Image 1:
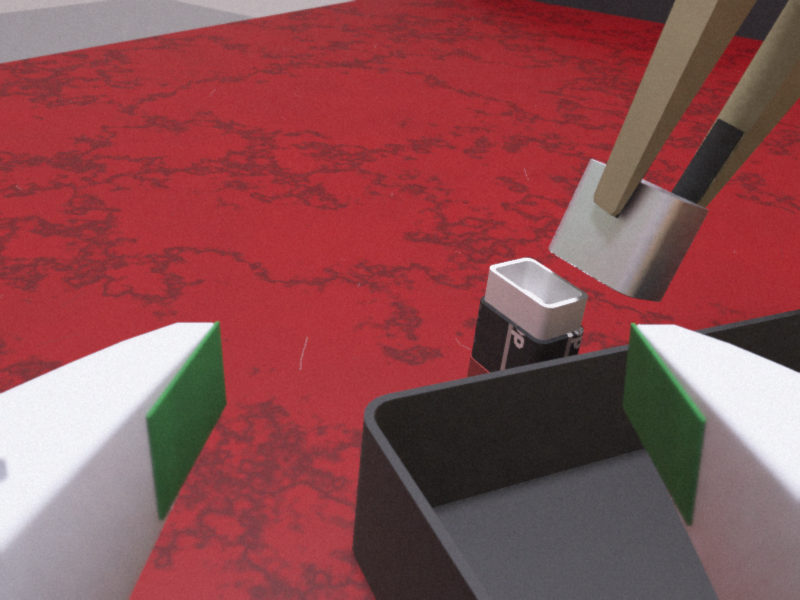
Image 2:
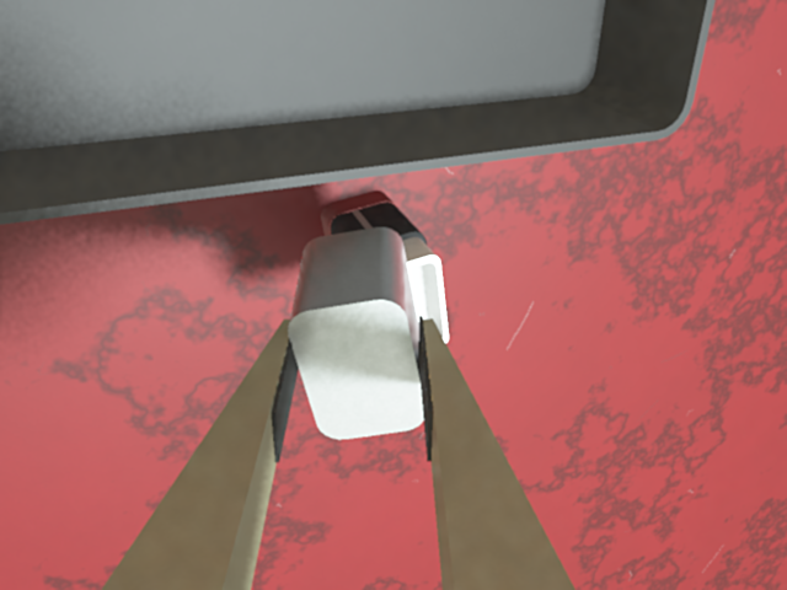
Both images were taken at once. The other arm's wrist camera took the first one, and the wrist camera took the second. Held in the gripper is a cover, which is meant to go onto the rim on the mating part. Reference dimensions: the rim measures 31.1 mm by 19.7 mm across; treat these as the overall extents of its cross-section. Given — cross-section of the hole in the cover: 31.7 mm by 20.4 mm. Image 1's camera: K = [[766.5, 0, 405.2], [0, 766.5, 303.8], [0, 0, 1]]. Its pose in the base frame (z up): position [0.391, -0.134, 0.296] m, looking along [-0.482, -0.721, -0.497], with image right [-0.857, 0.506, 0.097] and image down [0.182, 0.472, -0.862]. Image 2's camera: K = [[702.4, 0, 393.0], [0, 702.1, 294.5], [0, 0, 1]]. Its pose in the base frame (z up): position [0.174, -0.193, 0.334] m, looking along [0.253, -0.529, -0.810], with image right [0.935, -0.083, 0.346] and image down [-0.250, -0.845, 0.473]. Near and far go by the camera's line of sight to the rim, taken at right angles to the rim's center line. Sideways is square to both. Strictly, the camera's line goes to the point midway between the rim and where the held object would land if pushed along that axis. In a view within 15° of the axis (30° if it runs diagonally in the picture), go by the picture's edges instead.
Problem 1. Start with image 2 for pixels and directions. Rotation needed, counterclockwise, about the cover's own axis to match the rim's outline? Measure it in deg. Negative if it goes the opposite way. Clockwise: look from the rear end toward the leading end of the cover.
-3
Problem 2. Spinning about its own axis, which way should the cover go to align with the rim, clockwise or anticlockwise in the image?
It should go clockwise.
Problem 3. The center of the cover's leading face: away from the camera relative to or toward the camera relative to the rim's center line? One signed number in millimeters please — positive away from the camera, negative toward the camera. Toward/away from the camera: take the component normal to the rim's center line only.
-18.7
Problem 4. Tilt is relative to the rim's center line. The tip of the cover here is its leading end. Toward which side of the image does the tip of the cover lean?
Right
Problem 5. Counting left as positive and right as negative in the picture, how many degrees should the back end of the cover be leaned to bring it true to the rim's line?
-18°
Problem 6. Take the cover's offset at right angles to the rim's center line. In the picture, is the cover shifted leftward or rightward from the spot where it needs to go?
It's shifted leftward.
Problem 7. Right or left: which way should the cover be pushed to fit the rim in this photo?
It should be pushed to the right.
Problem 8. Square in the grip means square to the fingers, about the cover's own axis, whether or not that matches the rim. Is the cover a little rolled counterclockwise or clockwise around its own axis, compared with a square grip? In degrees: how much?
Counterclockwise, 10°
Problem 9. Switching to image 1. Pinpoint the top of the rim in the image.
(537, 281)
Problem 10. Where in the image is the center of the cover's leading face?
(603, 275)
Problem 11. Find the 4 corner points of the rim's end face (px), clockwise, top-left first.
(486, 266), (529, 256), (591, 296), (547, 309)
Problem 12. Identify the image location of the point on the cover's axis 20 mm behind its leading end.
(631, 219)
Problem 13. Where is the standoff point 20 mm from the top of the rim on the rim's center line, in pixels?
(549, 227)
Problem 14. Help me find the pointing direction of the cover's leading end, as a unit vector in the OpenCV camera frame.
[-0.37, 0.88, 0.30]
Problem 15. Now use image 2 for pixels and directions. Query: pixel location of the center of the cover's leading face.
(363, 293)
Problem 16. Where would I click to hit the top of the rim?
(411, 311)
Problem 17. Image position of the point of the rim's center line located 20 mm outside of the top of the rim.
(440, 349)
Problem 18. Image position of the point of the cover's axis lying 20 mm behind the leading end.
(361, 340)
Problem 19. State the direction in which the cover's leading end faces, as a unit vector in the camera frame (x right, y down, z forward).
[-0.01, -0.54, 0.84]
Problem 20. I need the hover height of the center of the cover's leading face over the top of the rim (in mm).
6.6 mm
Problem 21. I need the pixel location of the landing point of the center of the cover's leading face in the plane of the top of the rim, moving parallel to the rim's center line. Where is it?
(355, 282)
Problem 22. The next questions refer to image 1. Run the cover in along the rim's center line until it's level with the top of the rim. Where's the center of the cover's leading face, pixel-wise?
(598, 292)
